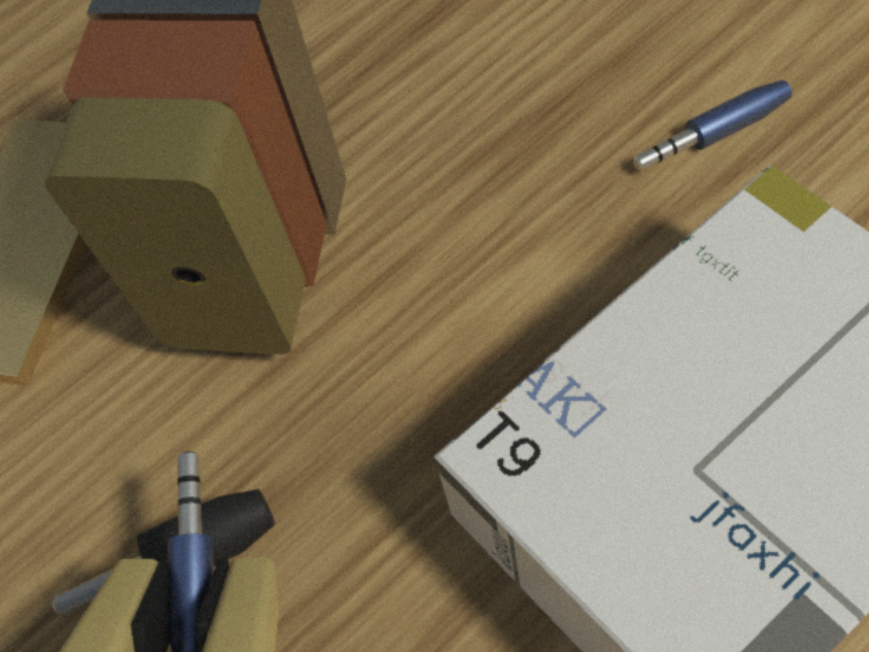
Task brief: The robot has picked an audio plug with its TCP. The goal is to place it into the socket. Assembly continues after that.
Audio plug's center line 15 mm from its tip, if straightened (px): (165, 544)
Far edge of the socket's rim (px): (187, 281)
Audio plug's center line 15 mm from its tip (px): (190, 545)
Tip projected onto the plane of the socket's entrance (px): (229, 293)
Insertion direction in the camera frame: [0.14, -0.89, 0.44]
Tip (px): (188, 453)
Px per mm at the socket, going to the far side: 2.8

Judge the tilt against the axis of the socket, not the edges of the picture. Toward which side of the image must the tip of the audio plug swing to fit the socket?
Right

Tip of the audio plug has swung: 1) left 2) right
1

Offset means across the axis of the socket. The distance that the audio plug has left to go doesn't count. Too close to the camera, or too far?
Too far.
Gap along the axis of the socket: 30.0 mm
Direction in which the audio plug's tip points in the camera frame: [-0.11, -0.92, 0.39]
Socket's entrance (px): (188, 275)
